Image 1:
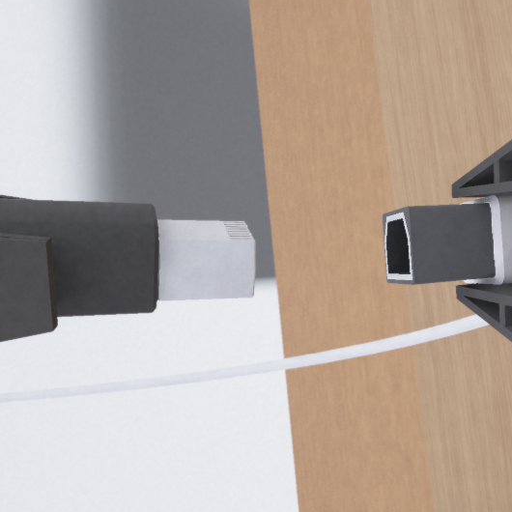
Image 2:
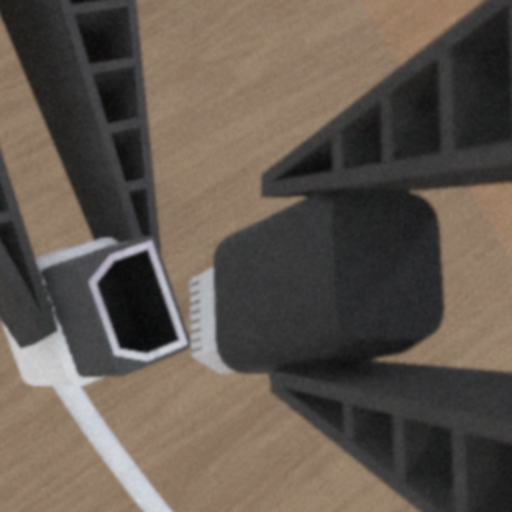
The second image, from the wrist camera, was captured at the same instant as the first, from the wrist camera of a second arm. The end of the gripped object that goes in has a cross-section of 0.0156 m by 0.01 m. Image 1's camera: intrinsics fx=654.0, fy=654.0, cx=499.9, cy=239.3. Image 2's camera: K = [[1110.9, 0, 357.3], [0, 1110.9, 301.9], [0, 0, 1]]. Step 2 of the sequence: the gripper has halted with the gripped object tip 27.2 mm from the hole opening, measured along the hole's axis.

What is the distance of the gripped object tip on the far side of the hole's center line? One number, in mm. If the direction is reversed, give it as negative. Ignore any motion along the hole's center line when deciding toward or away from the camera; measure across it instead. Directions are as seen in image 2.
+0.7

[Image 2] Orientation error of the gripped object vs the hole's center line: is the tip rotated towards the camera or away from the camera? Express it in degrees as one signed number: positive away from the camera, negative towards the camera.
+5

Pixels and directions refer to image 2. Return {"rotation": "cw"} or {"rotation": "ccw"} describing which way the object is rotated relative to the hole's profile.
{"rotation": "cw"}

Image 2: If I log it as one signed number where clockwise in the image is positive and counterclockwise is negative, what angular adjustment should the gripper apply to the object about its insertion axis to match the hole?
-22°

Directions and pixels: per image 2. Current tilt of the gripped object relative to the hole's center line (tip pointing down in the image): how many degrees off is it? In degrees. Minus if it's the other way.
+6

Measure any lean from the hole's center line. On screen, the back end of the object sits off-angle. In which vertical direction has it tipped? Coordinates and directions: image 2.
Up
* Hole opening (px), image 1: [397, 247]
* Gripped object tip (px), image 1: [248, 256]
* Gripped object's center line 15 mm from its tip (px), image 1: [156, 256]
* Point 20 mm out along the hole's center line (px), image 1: [291, 254]
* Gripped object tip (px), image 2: [222, 319]
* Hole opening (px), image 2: [136, 305]
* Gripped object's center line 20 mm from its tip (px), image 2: [283, 299]
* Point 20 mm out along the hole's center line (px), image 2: [192, 298]
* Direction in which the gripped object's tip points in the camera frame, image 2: [-0.50, 0.14, 0.86]
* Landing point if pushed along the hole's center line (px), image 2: [142, 326]
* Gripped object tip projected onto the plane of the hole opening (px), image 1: [392, 246]
